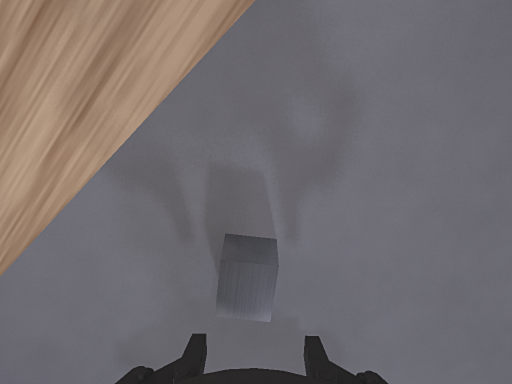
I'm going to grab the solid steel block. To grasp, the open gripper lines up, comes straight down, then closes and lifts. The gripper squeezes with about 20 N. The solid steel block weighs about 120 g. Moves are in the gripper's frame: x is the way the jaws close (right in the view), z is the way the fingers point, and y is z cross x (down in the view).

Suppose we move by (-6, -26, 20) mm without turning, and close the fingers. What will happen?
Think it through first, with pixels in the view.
Open fingertips: (197, 263) and (290, 265)
Their height above the table: 9 mm
Way in: clear.
The fingers overlap it by 15 mm from their tips.
Width at the pads: 23 mm
Once gripped, the pads press on it head-on.
Weight: about 120 g
Center of mass: (246, 276), 4 mm horizontally from the middle of where it's gripped
The pads can hold that.
Answer: It's held firmly, and lifts cleanly.

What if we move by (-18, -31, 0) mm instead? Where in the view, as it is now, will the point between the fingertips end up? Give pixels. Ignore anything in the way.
(208, 279)

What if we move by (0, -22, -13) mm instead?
(255, 319)

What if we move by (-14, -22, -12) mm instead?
(216, 318)

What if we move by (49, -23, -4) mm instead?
(383, 305)
